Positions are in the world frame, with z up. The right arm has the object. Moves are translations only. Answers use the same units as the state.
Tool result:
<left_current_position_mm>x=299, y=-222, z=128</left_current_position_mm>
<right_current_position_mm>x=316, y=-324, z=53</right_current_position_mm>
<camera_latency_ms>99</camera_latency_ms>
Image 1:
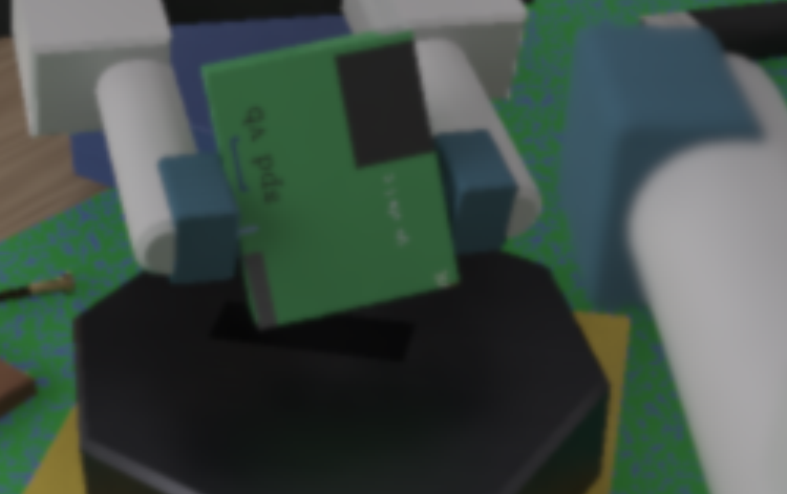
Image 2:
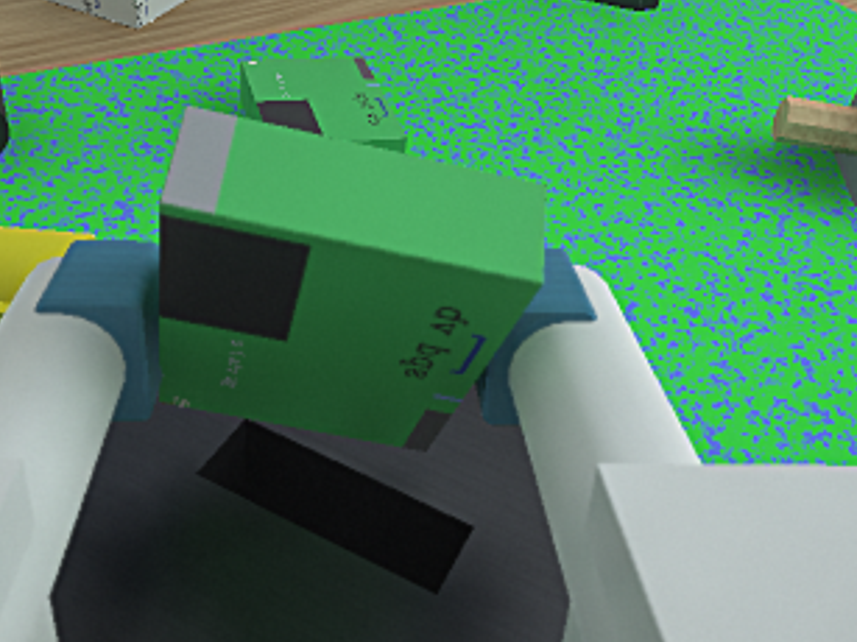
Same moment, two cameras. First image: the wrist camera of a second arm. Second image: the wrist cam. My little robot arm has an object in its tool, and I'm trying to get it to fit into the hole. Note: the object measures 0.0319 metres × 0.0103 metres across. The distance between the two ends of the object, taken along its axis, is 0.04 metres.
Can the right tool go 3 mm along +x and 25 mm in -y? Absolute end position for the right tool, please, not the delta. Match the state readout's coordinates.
x=319, y=-349, z=53
